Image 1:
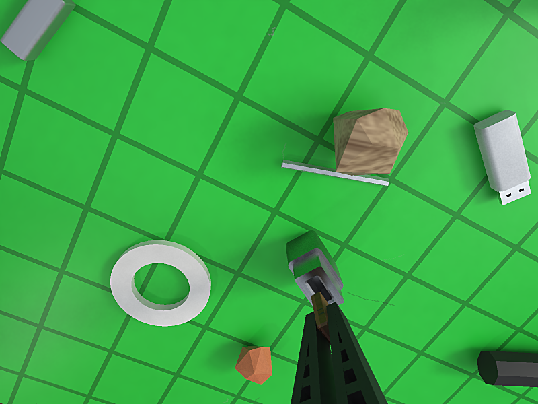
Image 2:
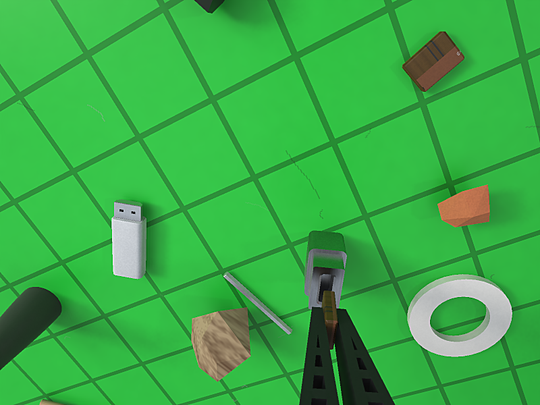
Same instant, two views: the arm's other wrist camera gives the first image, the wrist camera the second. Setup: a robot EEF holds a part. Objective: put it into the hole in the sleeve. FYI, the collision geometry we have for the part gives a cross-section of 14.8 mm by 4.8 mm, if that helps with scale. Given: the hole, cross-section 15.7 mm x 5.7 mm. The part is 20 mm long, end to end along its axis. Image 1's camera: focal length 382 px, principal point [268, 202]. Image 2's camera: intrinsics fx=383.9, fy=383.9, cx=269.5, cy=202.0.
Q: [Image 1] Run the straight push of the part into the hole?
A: Yes. It's lined up and straight, so push it straight in.

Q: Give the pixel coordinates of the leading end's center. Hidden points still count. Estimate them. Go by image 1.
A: [322, 304]

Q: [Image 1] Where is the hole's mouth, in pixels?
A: [320, 291]

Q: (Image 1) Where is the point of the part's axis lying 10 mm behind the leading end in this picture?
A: [326, 319]

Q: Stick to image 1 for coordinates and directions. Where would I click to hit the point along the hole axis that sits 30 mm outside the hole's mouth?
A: [331, 338]

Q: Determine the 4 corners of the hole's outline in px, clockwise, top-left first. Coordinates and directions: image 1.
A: [306, 282], [317, 276], [333, 299], [322, 305]

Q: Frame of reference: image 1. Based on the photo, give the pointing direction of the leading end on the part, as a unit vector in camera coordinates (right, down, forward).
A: [-0.03, -0.40, 0.91]

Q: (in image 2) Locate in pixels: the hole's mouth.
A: [326, 289]

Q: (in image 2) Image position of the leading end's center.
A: [327, 303]

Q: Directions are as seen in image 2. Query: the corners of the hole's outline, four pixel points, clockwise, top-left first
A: [321, 275], [334, 276], [330, 304], [318, 302]

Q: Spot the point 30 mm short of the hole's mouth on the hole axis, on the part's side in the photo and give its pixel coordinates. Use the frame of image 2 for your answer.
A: [329, 336]

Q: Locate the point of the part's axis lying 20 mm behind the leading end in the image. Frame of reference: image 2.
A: [329, 336]

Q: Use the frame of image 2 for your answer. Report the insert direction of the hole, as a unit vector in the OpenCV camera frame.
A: [0.09, -0.40, 0.91]

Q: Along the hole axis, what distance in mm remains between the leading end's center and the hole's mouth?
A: 9 mm

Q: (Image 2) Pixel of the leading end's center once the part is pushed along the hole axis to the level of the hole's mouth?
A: [326, 290]

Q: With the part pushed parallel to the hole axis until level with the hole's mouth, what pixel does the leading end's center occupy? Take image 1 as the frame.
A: [319, 290]
